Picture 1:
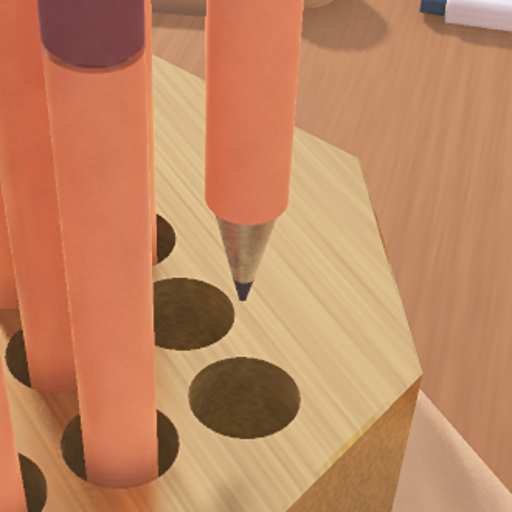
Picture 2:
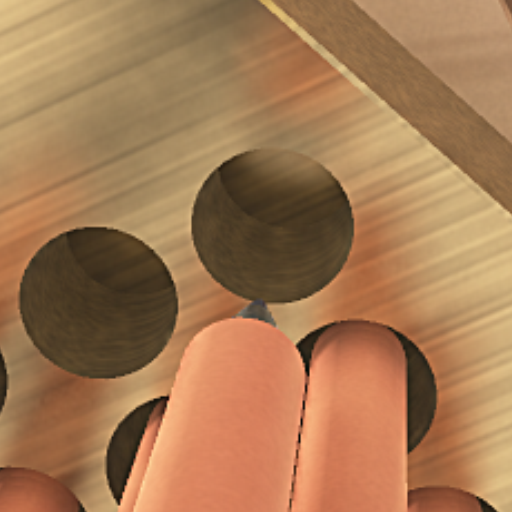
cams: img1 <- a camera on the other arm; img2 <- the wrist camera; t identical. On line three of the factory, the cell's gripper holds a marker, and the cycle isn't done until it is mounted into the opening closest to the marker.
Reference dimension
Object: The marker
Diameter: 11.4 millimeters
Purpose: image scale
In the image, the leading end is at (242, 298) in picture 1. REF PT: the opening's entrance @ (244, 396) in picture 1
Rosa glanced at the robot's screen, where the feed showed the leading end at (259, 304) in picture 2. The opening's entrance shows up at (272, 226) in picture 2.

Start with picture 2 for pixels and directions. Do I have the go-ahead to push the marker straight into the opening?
Yes. It's lined up and straight, so guide it straight in.
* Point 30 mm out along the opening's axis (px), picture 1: (253, 250)
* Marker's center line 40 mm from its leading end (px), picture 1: (253, 46)
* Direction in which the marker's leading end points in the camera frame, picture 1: [-0.07, 0.60, 0.79]
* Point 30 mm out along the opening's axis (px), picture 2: (248, 326)
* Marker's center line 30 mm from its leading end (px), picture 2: (229, 436)
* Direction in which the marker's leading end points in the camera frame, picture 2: [0.07, -0.20, 0.98]
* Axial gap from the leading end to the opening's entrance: 21.2 mm
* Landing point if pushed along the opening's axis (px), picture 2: (274, 236)
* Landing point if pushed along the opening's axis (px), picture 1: (237, 398)
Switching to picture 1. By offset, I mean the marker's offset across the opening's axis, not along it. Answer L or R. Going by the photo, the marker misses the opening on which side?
L
